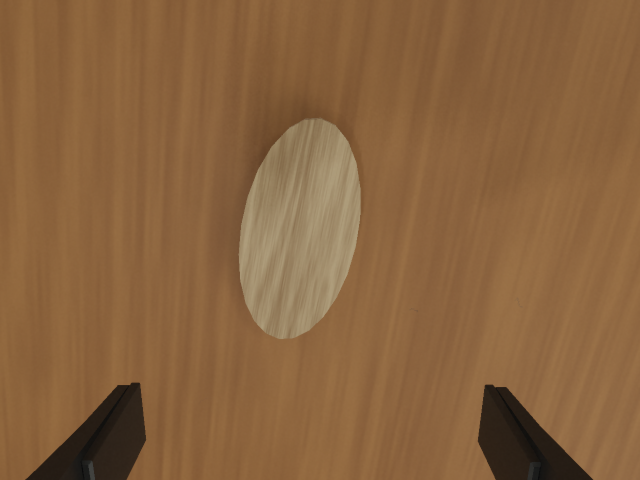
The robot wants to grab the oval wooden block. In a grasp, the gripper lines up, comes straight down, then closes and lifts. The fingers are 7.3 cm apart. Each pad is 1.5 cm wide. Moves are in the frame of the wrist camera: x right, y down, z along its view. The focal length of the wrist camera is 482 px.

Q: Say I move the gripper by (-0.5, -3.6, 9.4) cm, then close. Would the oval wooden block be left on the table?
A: Yes
